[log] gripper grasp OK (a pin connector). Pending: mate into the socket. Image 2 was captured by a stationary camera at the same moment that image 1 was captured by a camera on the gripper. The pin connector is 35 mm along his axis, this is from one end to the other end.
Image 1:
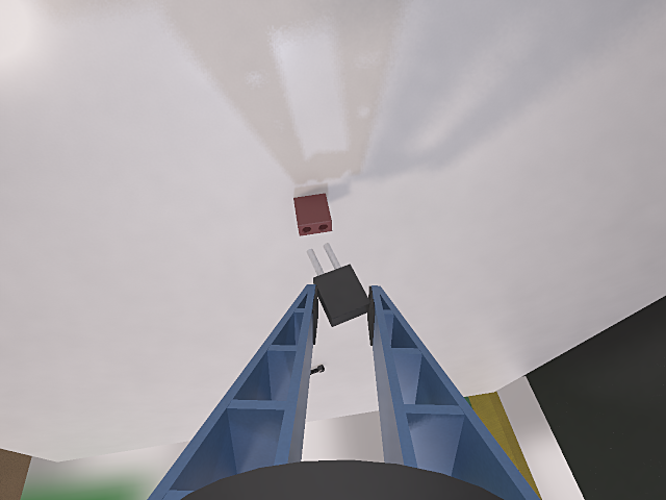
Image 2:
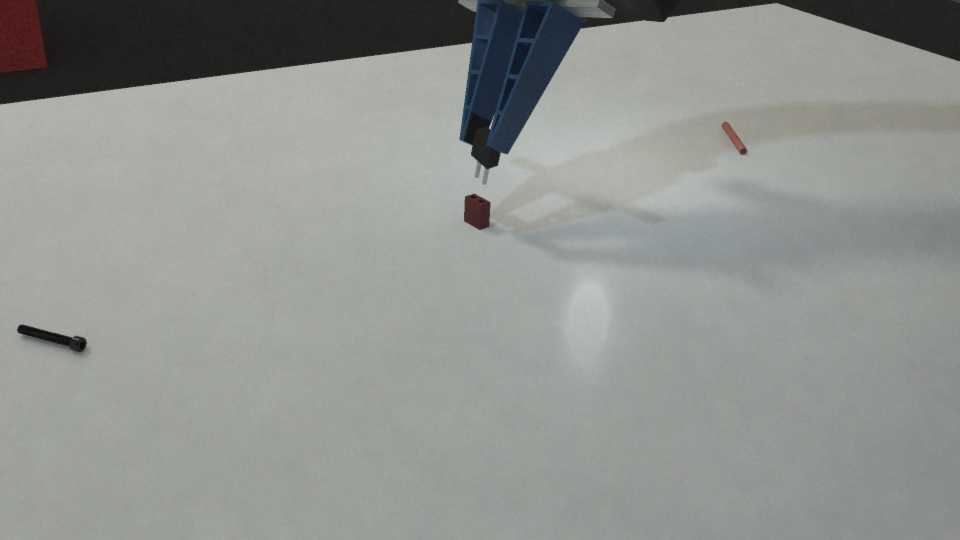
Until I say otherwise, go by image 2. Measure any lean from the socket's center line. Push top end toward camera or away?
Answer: away
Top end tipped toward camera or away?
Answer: toward
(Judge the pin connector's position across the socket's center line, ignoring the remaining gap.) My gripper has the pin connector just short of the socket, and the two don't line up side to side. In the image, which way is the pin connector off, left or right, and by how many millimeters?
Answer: Right, 1.2 mm
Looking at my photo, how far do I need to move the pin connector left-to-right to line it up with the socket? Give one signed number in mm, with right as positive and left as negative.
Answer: -1.2 mm
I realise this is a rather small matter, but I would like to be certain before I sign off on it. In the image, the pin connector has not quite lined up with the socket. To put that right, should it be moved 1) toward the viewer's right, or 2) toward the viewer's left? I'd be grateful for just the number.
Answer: 2
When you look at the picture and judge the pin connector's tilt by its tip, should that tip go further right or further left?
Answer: The tip should go further right.
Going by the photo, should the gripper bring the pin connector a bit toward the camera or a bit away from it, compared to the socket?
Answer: A bit toward the camera, 1.8 mm.
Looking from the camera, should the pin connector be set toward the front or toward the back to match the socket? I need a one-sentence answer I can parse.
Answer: It should be set toward the front.
